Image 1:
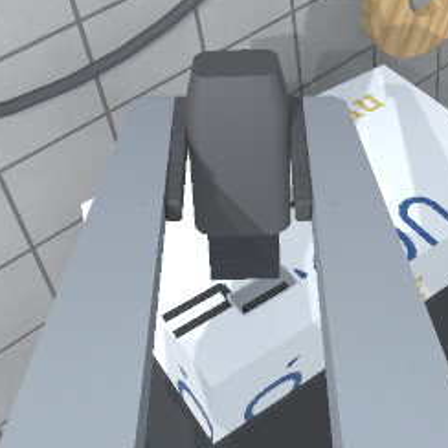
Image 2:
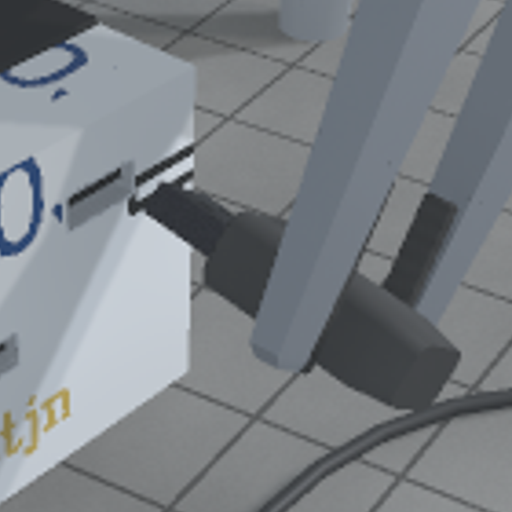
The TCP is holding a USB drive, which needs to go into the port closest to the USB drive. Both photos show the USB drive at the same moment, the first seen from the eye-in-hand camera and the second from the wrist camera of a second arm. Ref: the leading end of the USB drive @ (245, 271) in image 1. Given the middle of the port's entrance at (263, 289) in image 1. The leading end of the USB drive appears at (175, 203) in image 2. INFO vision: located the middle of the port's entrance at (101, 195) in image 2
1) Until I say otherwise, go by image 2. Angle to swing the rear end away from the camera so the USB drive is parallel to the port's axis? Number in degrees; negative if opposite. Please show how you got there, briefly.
If it were straight, the USB drive would be seen about 57° from end-on
It's seen about 60° from end-on
Its rear end leans 60 - 57 = 3° away from the camera, so its tip points towards the camera
Answer: -3
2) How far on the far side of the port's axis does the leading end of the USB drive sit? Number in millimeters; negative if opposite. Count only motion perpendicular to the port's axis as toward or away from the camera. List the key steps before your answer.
Image 2: tip at (175, 203), port at (101, 195)
Image 1: tip at (245, 271), port at (263, 289)
Let g be the gap along the axis, d the offset away from image 2's camera, and s the offset downward in image 2
s ≈ -3.2 mm
In image 2 it looks 8.8 mm out along the axis: 0.81 g + 0.59 d + 0.01 s = 8.8
In image 1 it looks -3.2 mm across the axis (right is positive): -1.0 d + 0.04 s = -3.2
Solving: g = 8.7 mm, d = 3.1 mm
Answer: 3.1
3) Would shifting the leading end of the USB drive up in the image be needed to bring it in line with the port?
No
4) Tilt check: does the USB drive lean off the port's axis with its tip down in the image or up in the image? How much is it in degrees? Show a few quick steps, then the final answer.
Tip at (175, 203)
30 mm back along its center line: (353, 328)
If it were straight, that would be at (365, 296)
The difference has a component of 34.1 px down in the image
At about 8.56 px/mm, that's 34.1 / 8.56 = 4.0 mm
Its rear end leans asin(4.0 / 30) = 8° that way, so its tip points up in the image
Answer: 8° up
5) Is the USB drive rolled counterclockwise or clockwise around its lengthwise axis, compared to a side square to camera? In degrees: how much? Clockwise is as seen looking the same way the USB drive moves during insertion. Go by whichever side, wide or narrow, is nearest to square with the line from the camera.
9° counterclockwise
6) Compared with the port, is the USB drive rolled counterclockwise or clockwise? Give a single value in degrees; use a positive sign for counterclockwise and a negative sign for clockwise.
-35
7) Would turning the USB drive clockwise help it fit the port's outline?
No.
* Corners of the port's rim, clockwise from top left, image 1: (228, 296), (282, 265), (297, 282), (243, 315)
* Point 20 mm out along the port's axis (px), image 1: (265, 212)
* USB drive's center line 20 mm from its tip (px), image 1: (240, 177)
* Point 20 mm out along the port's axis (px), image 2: (220, 255)
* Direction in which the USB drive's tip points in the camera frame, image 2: [-0.72, -0.60, 0.36]
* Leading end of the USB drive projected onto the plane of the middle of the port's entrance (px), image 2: (124, 178)
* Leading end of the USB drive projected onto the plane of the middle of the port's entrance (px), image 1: (245, 303)
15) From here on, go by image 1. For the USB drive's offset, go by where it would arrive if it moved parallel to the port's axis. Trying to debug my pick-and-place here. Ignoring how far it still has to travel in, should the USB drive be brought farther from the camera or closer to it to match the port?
Farther
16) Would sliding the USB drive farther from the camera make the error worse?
No
